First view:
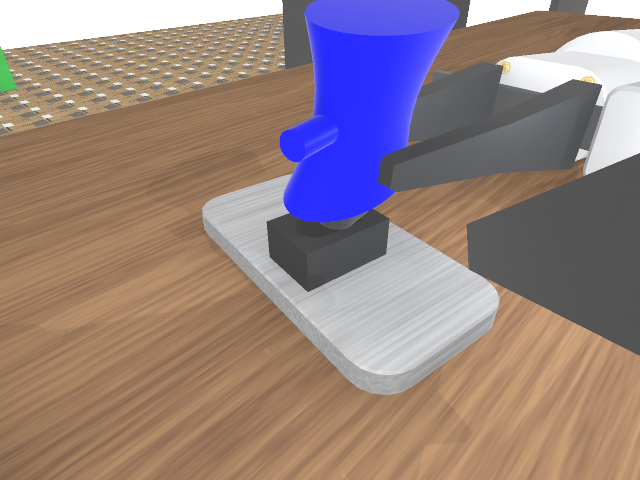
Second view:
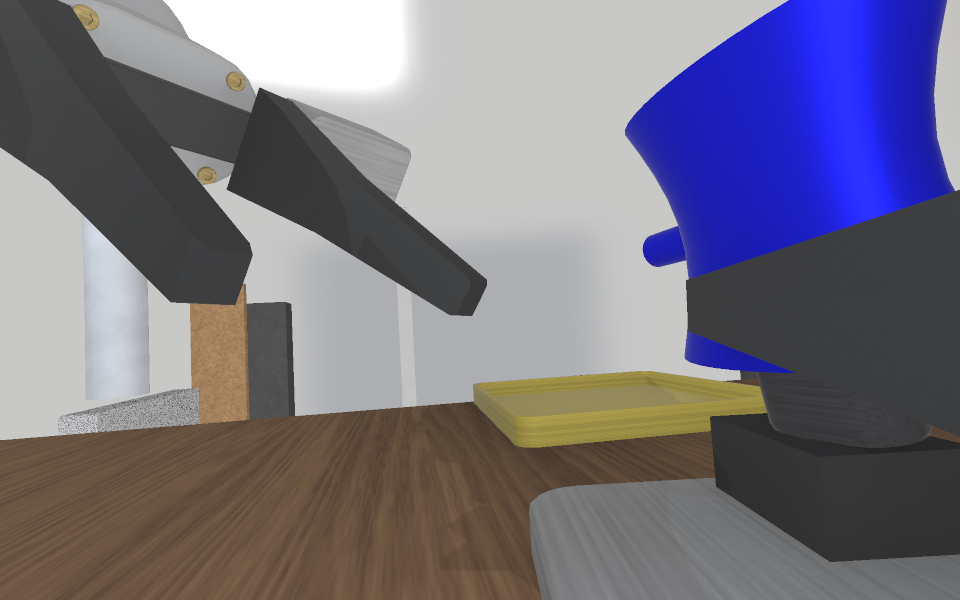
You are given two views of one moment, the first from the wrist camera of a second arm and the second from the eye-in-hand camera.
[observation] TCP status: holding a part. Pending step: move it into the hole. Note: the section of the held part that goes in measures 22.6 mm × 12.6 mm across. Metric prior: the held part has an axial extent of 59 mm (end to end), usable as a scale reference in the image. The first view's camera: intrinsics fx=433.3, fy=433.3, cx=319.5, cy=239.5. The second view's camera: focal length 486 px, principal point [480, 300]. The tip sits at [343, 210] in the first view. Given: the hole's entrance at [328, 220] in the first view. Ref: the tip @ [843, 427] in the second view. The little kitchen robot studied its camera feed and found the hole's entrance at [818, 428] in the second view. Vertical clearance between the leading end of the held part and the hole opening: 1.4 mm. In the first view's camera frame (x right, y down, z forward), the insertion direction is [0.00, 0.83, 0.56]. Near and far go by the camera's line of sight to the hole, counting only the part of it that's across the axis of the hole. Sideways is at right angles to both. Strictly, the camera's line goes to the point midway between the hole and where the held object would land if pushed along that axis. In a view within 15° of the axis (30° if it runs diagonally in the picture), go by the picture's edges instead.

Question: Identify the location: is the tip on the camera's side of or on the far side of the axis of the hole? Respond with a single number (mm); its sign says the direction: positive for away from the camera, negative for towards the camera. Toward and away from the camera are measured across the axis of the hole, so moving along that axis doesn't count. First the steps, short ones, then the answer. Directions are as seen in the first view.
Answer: The first view: tip at [343, 210], hole at [328, 220]
The second view: tip at [843, 427], hole at [818, 428]
Let g be the gap along the axis, d the offset away from the first view's camera, and s the offset to the right in the first view
s ≈ 4.6 mm
In the first view it looks 3.1 mm out along the axis: 0.85 g + 0.52 d - 0.01 s = 3.1
In the second view it looks 3.3 mm across the axis (right is positive): 1.0 d - 0.09 s = 3.3
Solving: g = 1.4 mm, d = 3.7 mm
Answer: 3.7
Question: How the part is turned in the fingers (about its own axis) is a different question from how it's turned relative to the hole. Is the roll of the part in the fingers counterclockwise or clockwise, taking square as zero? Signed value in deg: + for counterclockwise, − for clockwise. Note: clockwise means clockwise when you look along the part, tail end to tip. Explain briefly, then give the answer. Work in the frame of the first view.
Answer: Across its tip, its midline runs from [328, 202] to [358, 219]
Square in the fingers, that would run from [331, 200] to [354, 221]
So it's rolled about 18° counterclockwise
Answer: 18
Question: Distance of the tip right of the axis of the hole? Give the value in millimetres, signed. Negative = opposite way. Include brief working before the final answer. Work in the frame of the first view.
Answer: Tip at [343, 210], hole at [328, 220]
Gap along the axis ≈ 1.4 mm
Pushed straight in, it lands at [343, 214]
Its miss has a component of 14.5 px right
Scale that way ≈ 3.15 px/mm
Offset = 14.5 / 3.15 = 4.6 mm
Answer: 4.6
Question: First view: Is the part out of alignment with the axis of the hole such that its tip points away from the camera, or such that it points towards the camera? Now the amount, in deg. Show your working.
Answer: If it were straight, the part would be seen about 60° from end-on
It's seen about 53° from end-on
Its tail end leans 60 - 53 = 7° towards the camera, so its tip points away from the camera
Answer: away, 7 deg
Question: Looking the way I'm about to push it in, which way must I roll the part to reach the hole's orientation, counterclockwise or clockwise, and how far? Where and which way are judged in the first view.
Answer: Clockwise, 18°.
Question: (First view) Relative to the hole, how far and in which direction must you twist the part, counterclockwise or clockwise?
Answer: Twist it 18° clockwise.
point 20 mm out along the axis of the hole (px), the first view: [328, 160]
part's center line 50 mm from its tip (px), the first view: [380, 49]
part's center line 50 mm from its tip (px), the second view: [760, 121]
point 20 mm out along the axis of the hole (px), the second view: [806, 310]
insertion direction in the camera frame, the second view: [0.06, 1.00, -0.07]
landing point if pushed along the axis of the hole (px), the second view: [844, 436]
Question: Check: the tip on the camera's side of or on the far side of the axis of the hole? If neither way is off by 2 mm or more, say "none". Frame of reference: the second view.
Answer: camera's side
